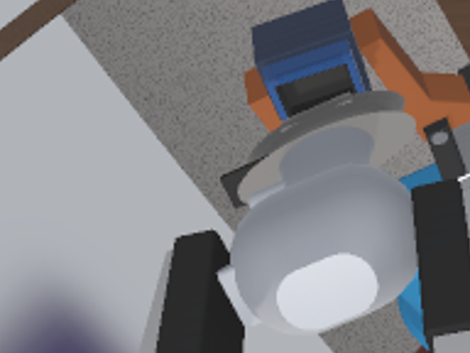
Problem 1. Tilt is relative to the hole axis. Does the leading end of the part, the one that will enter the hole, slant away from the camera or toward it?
away
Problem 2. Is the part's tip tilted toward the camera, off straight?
No.
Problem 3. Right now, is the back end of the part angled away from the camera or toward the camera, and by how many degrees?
Toward the camera, 24 degrees
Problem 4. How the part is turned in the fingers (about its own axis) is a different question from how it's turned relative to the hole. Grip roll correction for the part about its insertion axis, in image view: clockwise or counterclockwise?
clockwise
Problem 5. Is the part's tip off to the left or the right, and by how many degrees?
The right, 3°
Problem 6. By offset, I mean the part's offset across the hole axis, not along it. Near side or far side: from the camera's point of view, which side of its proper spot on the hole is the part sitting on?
Near side
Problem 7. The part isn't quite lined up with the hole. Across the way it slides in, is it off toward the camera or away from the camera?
toward
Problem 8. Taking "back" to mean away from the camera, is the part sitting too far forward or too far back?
too far forward
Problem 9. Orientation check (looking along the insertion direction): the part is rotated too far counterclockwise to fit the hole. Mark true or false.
True
